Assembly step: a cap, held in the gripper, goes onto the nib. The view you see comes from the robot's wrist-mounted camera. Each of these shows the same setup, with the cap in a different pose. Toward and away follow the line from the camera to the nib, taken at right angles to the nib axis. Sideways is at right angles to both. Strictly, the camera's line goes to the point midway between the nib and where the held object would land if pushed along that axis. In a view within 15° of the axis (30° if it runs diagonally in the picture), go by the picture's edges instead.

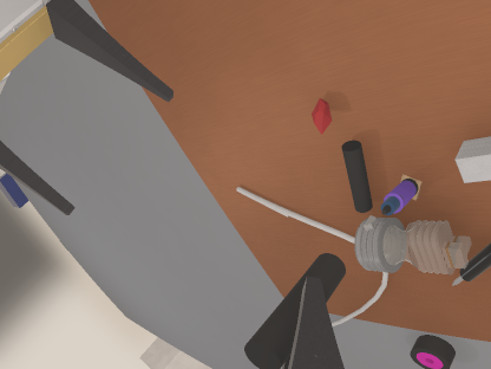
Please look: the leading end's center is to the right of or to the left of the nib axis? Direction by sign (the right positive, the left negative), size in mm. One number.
2.7

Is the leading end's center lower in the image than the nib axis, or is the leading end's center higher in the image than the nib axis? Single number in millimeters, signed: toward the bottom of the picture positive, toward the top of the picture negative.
-1.3

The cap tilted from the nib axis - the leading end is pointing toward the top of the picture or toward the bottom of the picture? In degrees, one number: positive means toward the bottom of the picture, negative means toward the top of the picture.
-7.1

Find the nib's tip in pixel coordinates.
[383, 212]

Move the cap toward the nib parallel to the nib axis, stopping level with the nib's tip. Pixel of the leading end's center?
[388, 210]

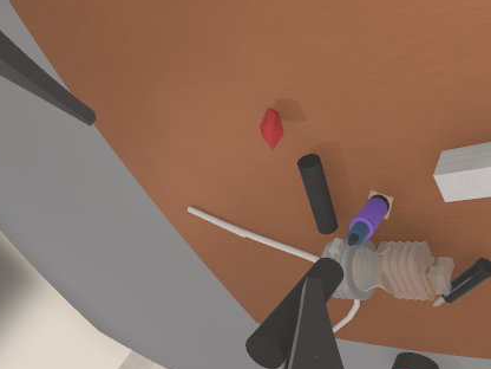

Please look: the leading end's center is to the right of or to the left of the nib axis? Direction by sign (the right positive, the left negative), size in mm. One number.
0.0

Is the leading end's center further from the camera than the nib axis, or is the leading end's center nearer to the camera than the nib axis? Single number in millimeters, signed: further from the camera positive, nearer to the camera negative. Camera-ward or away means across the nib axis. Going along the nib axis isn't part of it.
0.0

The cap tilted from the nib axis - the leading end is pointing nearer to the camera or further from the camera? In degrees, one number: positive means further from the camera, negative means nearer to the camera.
0.0

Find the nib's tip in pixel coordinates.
[350, 243]

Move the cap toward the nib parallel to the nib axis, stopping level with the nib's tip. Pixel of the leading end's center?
[350, 243]

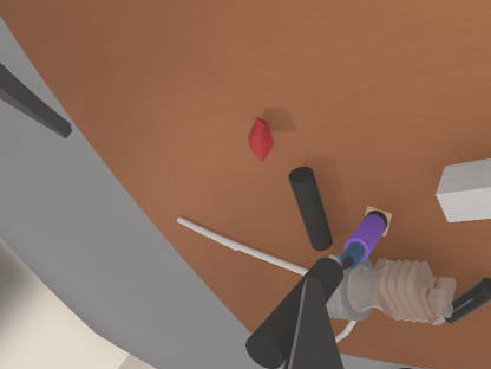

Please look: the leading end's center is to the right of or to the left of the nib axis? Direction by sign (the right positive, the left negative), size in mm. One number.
-4.1

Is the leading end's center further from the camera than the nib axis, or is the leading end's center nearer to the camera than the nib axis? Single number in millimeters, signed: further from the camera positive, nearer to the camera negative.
0.0

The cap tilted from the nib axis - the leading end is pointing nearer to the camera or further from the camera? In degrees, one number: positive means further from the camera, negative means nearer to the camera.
0.0

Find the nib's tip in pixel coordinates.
[344, 267]

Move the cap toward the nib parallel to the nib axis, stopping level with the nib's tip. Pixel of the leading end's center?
[336, 261]

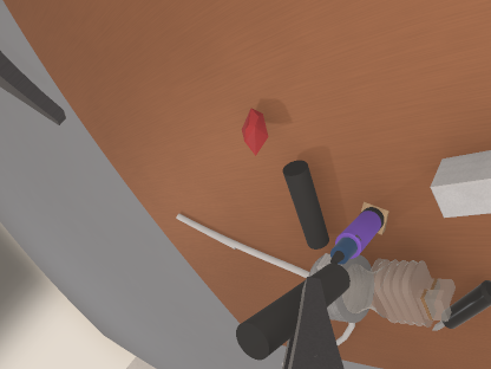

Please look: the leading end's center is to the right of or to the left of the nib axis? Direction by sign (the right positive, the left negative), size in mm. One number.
5.1

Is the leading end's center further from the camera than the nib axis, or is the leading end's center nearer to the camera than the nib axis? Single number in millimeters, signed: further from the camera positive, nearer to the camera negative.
3.7

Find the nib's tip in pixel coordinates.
[333, 262]

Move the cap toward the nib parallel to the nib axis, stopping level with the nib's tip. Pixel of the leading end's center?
[337, 276]

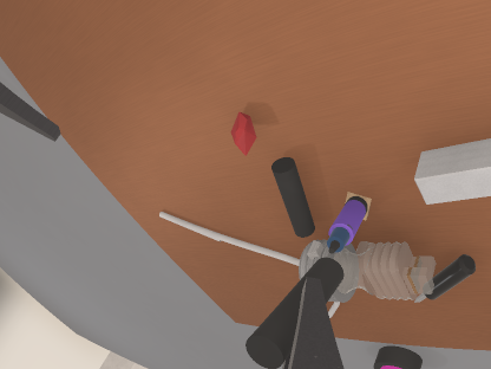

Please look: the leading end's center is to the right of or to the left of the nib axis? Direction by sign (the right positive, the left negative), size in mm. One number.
3.2

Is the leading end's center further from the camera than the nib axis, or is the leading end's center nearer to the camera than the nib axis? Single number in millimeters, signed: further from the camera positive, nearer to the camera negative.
-3.5

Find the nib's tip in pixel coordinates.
[331, 251]

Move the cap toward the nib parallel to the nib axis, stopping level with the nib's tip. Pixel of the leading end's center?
[341, 249]

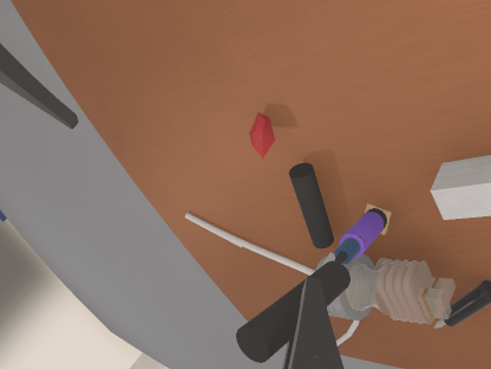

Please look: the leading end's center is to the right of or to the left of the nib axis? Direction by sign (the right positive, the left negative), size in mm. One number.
3.5

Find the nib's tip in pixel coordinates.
[337, 262]

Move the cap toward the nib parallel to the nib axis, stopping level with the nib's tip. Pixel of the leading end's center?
[344, 266]

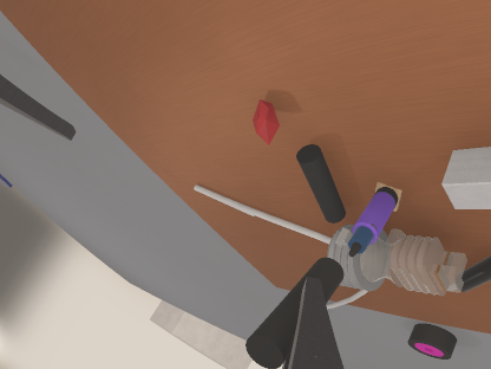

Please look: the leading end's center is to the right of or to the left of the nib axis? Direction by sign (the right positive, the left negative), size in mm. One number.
-4.1

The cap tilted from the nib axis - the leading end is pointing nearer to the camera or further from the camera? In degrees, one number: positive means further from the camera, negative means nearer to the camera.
10.4

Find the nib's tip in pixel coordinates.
[351, 254]

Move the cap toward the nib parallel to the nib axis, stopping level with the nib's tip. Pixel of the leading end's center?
[343, 250]

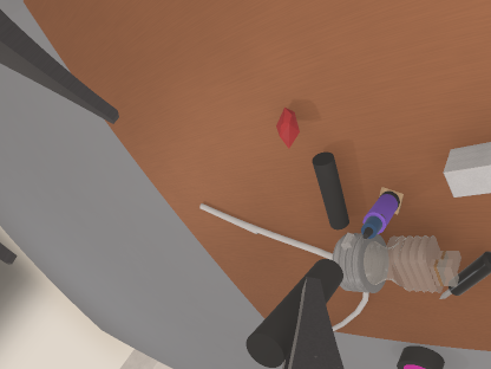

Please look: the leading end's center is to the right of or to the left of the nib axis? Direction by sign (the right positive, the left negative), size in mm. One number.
-3.6

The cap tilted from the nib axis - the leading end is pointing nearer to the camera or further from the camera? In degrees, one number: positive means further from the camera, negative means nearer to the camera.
1.6

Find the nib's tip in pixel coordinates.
[365, 236]

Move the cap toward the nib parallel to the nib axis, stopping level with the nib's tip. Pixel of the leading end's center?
[358, 233]
